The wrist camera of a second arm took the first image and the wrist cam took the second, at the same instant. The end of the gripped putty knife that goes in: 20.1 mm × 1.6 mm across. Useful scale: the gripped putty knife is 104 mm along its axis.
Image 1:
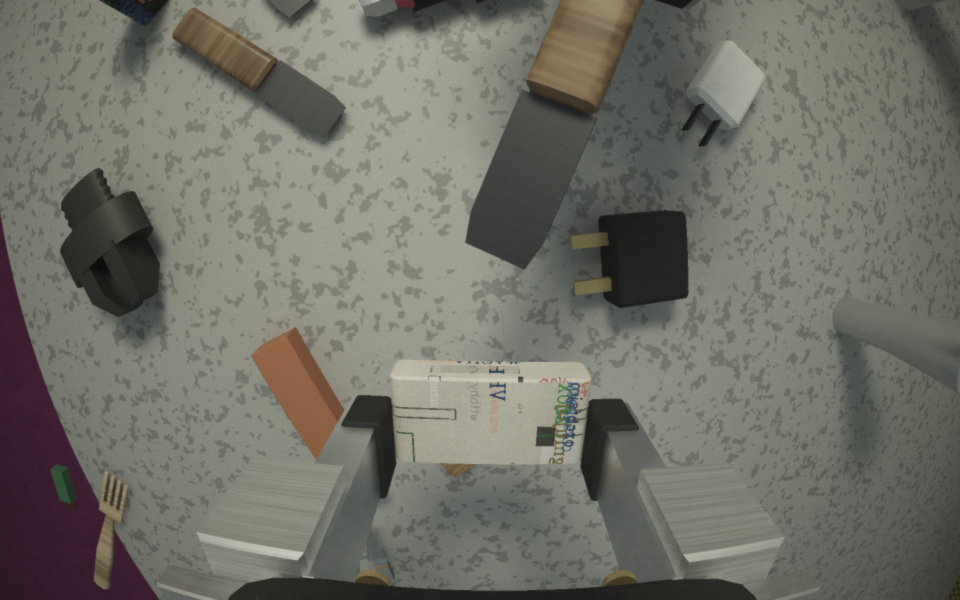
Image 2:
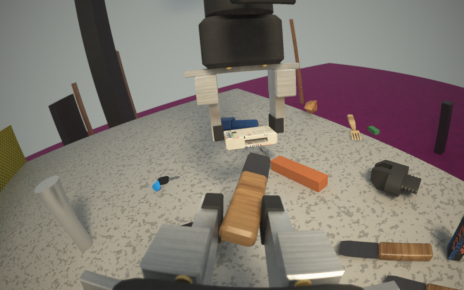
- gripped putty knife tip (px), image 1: [494, 256]
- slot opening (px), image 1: [475, 369]
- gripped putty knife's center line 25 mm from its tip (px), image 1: [533, 164]
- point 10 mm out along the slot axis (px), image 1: [475, 334]
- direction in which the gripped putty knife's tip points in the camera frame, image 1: [-0.38, 0.89, 0.25]
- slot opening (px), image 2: [256, 141]
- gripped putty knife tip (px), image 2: [260, 154]
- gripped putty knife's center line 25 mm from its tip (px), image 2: [256, 167]
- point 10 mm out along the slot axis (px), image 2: [258, 144]
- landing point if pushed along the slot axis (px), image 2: [252, 143]
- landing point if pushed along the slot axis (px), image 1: [492, 366]
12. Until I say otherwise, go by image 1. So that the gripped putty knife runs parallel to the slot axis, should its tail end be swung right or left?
left
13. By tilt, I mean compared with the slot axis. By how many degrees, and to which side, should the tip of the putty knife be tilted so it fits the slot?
21.3° to the right
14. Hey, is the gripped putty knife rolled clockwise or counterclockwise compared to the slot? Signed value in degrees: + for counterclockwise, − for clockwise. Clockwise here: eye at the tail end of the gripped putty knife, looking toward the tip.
-15.6
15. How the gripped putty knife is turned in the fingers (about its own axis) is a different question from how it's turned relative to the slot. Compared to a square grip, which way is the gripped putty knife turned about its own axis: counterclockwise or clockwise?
clockwise
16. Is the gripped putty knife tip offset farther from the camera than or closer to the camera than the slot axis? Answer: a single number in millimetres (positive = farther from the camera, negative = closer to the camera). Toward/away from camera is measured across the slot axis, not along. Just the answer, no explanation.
2.0
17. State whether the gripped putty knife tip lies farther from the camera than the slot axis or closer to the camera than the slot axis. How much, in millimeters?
2.0 mm farther
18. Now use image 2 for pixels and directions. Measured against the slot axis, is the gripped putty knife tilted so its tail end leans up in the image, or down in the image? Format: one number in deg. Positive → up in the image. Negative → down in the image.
-1.8
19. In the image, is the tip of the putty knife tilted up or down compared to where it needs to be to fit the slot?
up
